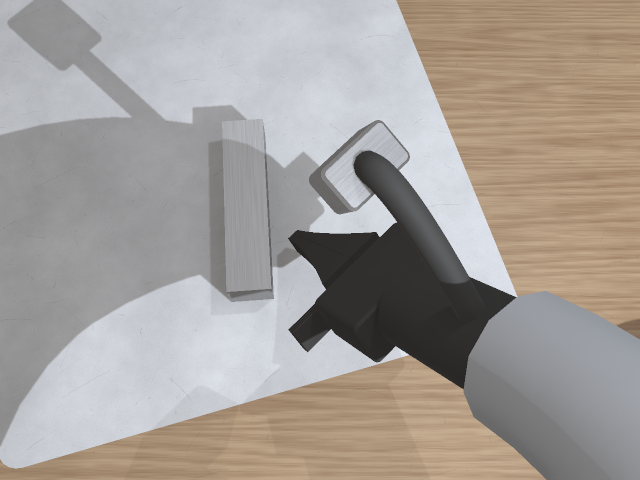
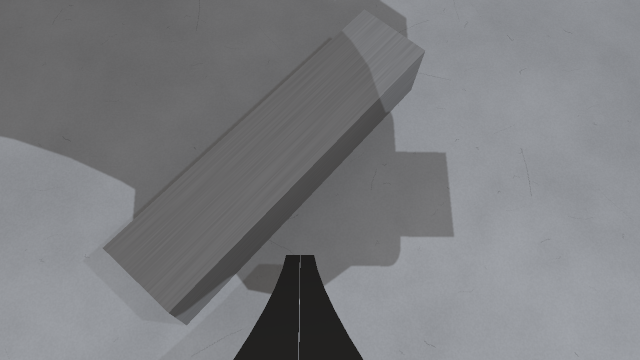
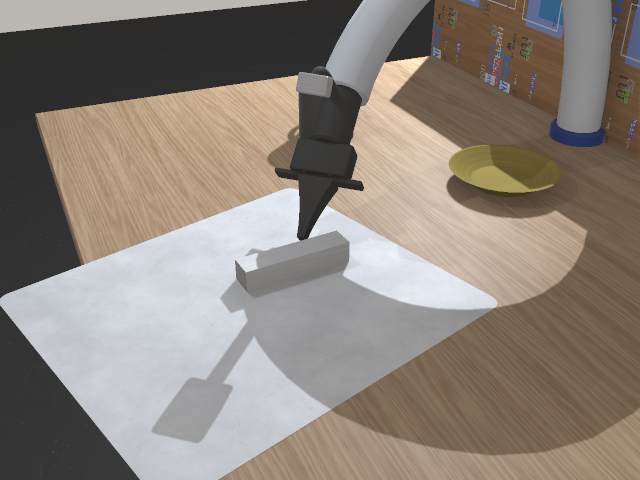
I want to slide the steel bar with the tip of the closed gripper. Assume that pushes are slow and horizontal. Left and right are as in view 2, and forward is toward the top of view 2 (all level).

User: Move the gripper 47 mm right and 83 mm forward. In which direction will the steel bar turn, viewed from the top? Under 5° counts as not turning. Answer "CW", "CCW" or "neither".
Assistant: neither
